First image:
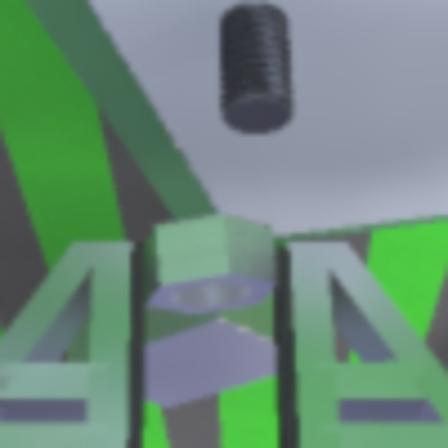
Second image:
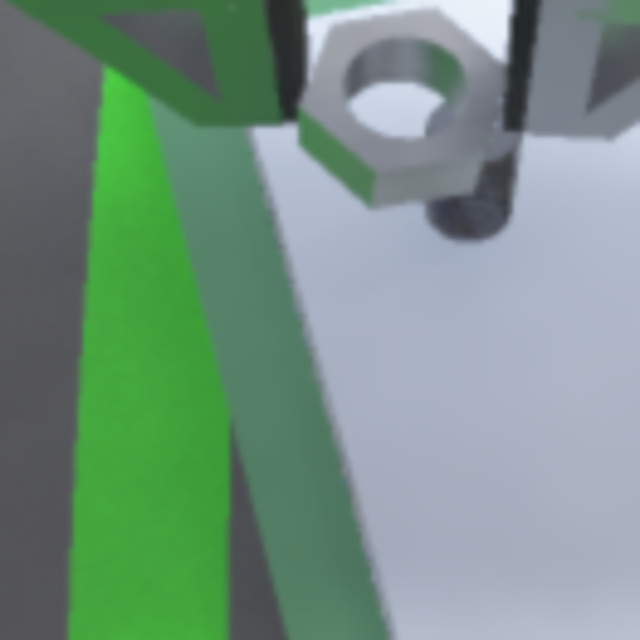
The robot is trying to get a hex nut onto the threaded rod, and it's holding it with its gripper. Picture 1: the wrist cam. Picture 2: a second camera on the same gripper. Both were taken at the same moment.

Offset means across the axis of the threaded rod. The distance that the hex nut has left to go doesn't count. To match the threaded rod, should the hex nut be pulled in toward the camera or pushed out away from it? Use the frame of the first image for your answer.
Pulled in

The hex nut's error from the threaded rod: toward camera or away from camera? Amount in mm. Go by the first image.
Away from camera, 5.7 mm.

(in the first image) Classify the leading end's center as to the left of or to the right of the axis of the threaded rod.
Left

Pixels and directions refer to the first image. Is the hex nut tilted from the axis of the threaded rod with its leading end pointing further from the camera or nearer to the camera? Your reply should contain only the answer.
Nearer
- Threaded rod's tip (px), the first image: (257, 117)
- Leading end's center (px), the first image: (205, 235)
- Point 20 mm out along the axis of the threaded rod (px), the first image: (264, 349)
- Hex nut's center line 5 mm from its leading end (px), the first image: (211, 293)
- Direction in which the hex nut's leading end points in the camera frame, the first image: [-0.08, -0.97, 0.24]
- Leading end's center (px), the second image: (399, 129)
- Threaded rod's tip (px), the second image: (473, 128)
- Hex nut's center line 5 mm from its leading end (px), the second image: (406, 87)
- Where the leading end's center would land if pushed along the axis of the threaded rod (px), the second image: (400, 201)
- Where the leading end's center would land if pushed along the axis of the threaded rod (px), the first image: (204, 153)
